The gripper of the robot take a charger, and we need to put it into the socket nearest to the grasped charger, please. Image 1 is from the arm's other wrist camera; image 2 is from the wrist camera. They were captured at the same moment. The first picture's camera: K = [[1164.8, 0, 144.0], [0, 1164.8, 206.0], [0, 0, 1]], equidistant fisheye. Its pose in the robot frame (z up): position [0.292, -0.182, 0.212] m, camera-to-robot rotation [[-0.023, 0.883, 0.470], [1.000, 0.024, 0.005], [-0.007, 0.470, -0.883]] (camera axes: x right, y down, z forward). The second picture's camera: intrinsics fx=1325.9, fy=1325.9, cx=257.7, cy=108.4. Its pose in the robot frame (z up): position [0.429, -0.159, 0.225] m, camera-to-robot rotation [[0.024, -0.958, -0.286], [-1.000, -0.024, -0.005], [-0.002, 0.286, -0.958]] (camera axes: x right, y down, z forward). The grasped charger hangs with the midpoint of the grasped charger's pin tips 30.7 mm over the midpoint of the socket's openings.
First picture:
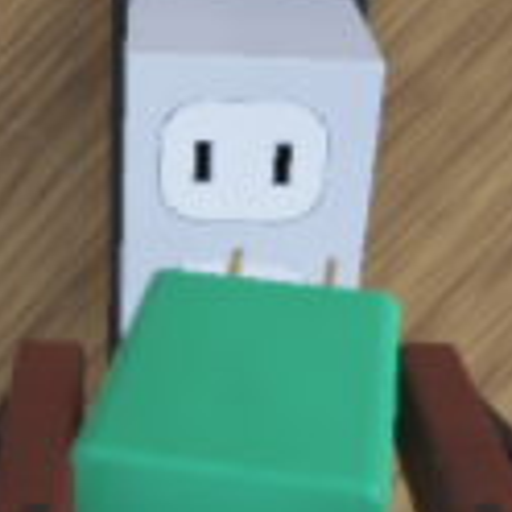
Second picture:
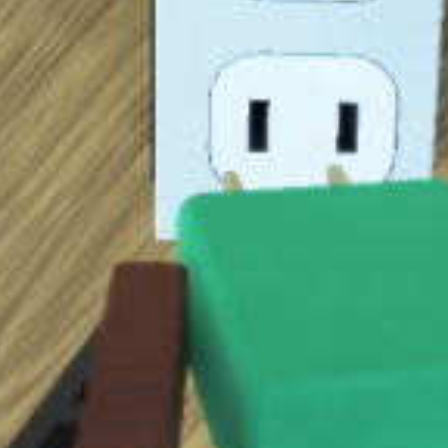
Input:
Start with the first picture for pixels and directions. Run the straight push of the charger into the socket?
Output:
Not yet. Swing the charger's back end 11° right and 6° to the far side, pivoting on its tip. Move the charger 3.3 mm left and 2.3 mm to the near side. Then push it straight in.
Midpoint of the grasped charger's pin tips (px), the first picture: [284, 272]
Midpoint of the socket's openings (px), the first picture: [242, 163]
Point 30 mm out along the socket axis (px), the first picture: [257, 259]
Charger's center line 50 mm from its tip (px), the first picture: [230, 498]
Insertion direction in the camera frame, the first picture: [0.01, -0.47, 0.88]
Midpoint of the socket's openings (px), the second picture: [303, 127]
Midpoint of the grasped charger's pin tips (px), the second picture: [280, 190]
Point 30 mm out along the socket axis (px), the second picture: [310, 201]
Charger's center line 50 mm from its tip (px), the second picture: [407, 422]
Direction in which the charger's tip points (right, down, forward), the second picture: [-0.20, -0.34, 0.92]
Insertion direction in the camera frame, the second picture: [0.00, -0.29, 0.96]
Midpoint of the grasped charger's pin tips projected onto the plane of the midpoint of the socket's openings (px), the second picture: [277, 116]
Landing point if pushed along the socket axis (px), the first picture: [265, 172]

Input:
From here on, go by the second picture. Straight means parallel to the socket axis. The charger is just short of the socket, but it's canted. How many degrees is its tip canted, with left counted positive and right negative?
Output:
+11°

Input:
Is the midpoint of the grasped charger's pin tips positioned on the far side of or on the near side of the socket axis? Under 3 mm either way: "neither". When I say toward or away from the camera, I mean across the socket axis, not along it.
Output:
neither
